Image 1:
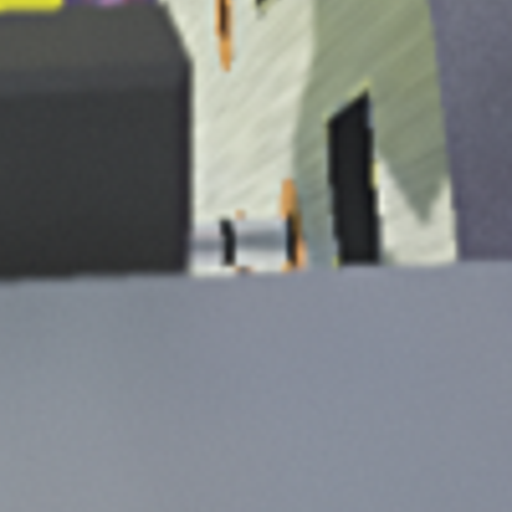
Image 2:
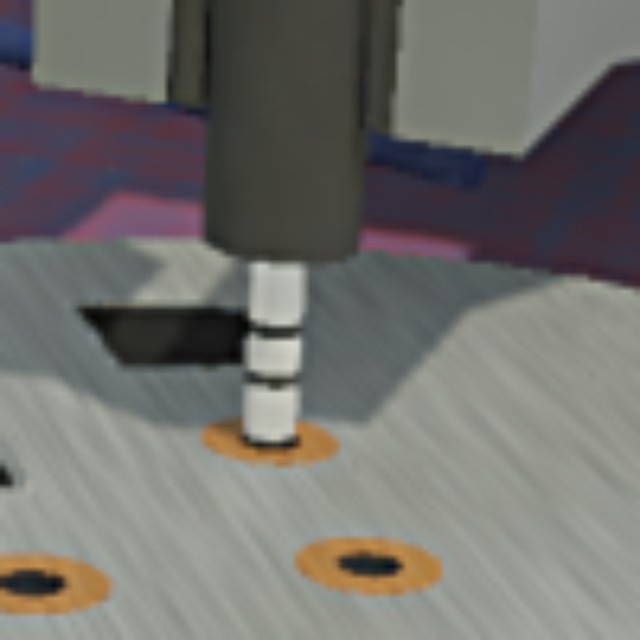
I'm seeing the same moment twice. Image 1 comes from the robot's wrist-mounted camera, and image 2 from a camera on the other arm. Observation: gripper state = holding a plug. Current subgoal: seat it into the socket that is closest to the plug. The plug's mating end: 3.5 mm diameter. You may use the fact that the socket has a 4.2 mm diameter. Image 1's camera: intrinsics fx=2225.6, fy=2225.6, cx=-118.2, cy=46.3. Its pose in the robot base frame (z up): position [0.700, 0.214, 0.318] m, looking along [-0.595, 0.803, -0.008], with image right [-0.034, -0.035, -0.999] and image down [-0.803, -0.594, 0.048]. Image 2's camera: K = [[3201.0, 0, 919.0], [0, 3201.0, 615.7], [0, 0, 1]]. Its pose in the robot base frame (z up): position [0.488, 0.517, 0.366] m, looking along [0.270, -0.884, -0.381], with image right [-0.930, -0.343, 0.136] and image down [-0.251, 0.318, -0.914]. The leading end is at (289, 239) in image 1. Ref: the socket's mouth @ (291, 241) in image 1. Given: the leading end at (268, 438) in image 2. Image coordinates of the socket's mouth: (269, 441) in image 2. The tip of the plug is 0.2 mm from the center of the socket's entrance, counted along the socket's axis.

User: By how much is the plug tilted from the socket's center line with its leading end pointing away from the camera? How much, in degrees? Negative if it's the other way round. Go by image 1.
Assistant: 0.4
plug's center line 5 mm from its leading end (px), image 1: (220, 243)
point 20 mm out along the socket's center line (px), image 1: (16, 254)
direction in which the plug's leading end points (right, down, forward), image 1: [1.00, -0.05, 0.02]
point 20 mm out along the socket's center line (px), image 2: (287, 158)
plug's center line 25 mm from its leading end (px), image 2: (290, 81)
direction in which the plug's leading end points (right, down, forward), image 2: [-0.14, 0.92, 0.37]
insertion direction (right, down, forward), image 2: [-0.14, 0.91, 0.38]
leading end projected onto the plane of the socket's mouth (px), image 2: (268, 440)
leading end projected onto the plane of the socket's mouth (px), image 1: (291, 239)
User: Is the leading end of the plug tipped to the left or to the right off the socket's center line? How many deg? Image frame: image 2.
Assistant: 0.0 degrees
